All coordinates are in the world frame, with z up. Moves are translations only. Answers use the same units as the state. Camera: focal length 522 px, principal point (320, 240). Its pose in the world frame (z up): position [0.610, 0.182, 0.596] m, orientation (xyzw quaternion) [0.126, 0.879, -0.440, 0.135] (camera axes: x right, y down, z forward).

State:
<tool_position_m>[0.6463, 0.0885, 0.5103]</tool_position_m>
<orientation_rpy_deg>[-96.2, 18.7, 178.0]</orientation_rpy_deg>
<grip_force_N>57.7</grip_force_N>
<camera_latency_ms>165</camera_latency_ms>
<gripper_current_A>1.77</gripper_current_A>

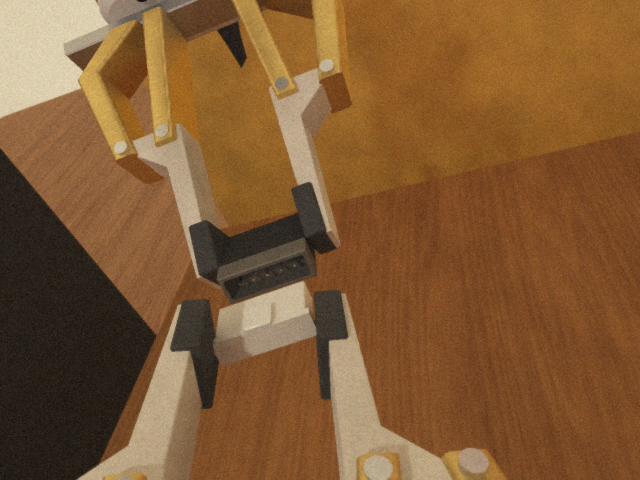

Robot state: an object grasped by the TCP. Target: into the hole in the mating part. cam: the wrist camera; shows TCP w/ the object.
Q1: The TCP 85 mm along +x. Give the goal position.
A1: [0.7313, 0.0885, 0.5103]
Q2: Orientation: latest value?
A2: [-96.2, 18.7, 178.0]
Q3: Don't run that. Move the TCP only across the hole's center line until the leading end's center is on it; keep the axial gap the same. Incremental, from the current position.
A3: [-0.0001, 0.0000, 0.0001]
